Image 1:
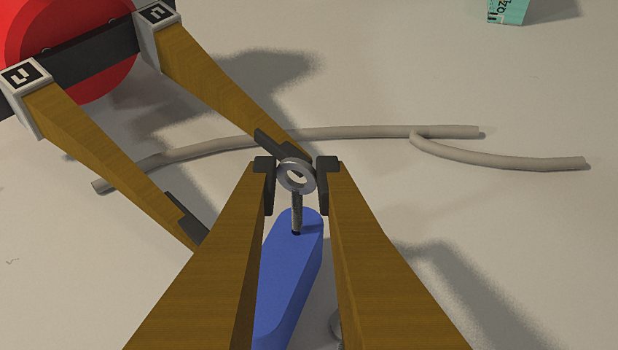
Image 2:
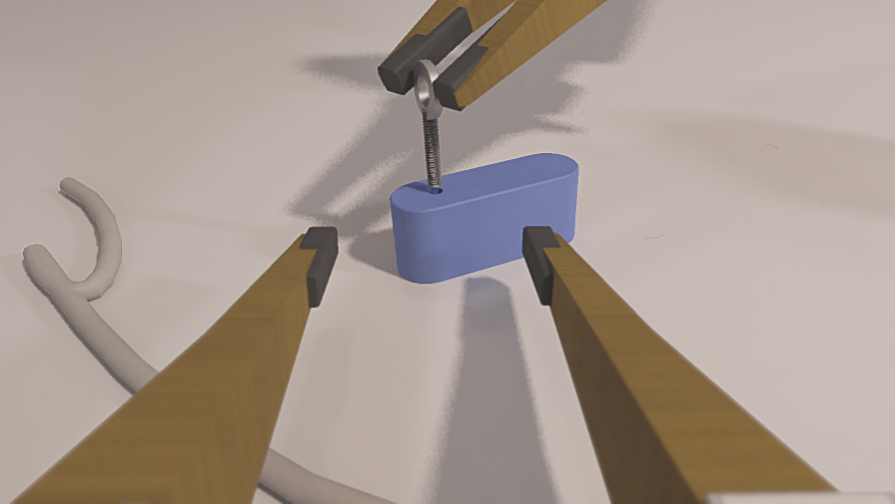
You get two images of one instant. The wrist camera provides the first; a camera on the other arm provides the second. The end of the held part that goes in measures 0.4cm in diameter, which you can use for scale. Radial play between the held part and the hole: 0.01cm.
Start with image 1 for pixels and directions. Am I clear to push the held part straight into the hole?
Yes. It's lined up and straight, so guide it straight in.
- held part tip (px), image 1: (297, 227)
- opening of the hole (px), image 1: (297, 231)
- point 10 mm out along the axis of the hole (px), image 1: (296, 213)
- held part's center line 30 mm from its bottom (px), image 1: (296, 167)
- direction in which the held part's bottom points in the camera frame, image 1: [-0.02, 0.72, 0.70]
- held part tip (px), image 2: (434, 184)
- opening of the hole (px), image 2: (435, 191)
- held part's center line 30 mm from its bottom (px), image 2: (426, 73)
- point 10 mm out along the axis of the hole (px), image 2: (433, 156)
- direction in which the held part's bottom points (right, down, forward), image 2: [0.05, 0.84, 0.53]
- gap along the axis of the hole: 0.20 cm
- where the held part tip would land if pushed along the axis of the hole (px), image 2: (435, 191)
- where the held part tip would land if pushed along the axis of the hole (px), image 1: (297, 230)
